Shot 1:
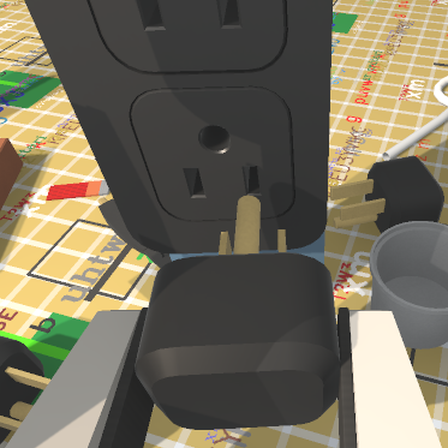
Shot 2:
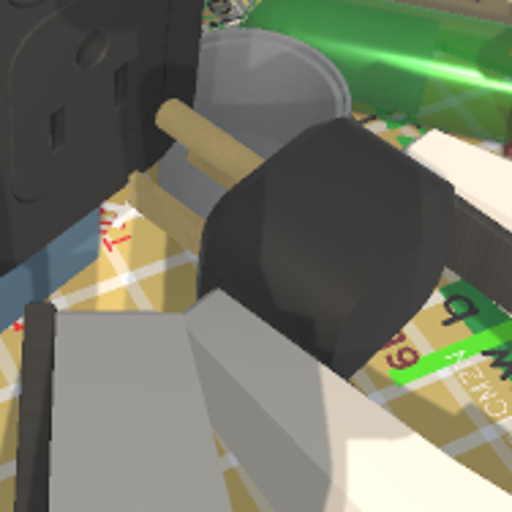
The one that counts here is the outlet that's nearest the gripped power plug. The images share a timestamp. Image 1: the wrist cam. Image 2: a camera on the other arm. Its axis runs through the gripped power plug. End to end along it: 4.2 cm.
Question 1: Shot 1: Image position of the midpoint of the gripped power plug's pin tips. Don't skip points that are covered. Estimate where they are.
[252, 222]
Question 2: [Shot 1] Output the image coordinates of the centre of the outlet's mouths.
[220, 163]
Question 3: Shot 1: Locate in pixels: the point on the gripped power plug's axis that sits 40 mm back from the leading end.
[243, 394]
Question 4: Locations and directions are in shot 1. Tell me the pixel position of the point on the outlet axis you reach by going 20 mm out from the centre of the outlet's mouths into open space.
[211, 228]
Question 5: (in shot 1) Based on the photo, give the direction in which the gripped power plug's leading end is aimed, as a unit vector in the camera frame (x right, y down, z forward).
[-0.06, -0.76, 0.64]
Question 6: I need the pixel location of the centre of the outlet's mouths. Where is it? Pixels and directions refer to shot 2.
[92, 81]
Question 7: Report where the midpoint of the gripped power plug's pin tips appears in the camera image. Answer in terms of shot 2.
[162, 139]
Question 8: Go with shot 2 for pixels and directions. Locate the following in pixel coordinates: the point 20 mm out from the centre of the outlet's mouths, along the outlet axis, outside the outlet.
[197, 156]
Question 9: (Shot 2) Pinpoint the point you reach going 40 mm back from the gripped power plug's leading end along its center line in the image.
[383, 297]
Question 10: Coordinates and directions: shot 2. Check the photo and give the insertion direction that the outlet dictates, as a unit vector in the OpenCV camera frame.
[-0.71, -0.54, 0.46]
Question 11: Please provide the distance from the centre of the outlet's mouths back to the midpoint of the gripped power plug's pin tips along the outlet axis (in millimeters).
8 mm
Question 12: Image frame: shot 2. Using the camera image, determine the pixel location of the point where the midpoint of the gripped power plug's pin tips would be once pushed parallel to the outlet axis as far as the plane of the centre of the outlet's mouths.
[121, 110]
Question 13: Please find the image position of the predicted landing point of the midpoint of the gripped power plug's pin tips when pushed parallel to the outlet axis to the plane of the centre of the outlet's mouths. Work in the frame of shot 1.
[253, 197]
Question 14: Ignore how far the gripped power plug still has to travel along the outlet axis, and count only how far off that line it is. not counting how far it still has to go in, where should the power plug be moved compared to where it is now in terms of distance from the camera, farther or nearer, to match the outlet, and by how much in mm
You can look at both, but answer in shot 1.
nearer, 8 mm
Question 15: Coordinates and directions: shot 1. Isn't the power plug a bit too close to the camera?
No
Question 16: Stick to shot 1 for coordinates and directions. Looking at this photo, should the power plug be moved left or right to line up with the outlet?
It should be moved left.
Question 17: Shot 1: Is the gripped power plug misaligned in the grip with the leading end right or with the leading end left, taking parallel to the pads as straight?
Left
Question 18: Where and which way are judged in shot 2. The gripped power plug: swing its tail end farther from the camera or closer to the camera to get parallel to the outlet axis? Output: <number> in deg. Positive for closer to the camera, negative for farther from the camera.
0
